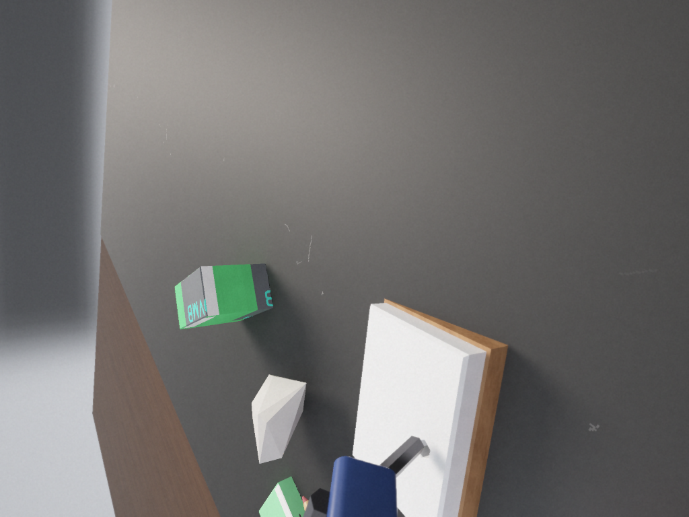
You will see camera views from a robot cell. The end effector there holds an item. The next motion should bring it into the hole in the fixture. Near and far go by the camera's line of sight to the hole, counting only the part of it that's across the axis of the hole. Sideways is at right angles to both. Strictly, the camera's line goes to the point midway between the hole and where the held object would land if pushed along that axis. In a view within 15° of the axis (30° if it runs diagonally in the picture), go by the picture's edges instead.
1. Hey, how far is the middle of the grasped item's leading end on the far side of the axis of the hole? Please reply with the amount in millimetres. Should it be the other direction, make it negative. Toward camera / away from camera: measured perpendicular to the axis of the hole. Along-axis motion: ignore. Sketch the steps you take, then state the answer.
Tip at (417, 443), hole at (423, 449)
Gap along the axis ≈ 4.2 mm
Pushed straight in, it lands at (424, 441)
Its miss has a component of 4.3 px towards the camera
Scale that way ≈ 1.53 px/mm
Offset = 4.3 / 1.53 = 2.8 mm
So: -2.8
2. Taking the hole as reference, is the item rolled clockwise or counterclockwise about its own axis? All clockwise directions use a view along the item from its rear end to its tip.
Clockwise
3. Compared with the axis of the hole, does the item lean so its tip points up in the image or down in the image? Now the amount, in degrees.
16° up
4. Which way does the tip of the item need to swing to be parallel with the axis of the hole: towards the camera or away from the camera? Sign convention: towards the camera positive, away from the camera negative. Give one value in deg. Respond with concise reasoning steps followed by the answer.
Tip at (417, 443)
10 mm back along its center line: (403, 456)
If it were straight, that would be at (397, 450)
The difference has a component of 2.8 px towards the camera
At about 1.5 px/mm, that's 2.8 / 1.5 = 1.9 mm
Its rear end leans asin(1.9 / 10) = 11° that way, so its tip points away from the camera
So: 11
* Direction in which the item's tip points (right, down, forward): [0.65, -0.13, 0.75]
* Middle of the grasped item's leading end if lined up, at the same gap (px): (415, 451)
